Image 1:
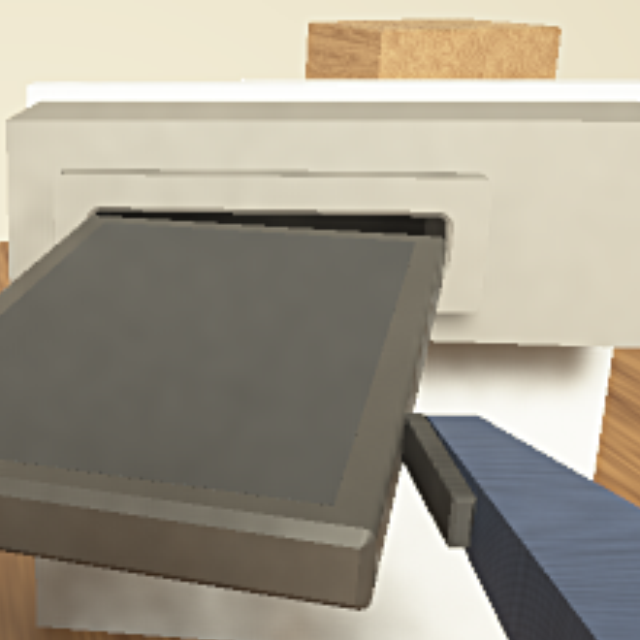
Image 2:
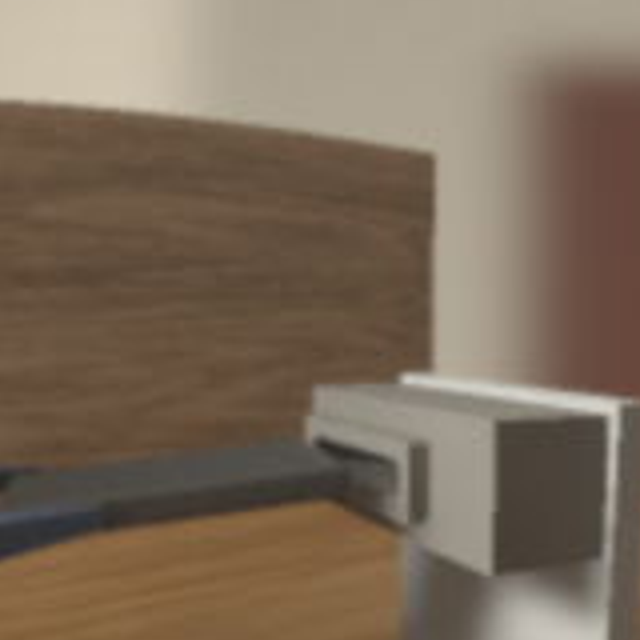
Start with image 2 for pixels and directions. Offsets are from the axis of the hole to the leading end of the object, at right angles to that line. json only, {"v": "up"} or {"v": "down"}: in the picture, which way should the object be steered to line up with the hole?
{"v": "down"}

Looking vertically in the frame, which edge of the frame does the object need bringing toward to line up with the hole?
The bottom edge

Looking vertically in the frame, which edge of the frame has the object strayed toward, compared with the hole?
The top edge

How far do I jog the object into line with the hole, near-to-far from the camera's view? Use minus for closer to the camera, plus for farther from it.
-0.8 mm

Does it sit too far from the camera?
Yes.

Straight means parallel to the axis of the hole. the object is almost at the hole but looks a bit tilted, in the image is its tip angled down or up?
its tip is angled up.

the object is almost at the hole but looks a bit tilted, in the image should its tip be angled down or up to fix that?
its tip should be angled down.

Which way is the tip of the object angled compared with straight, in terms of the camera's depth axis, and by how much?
Toward the camera, 11°
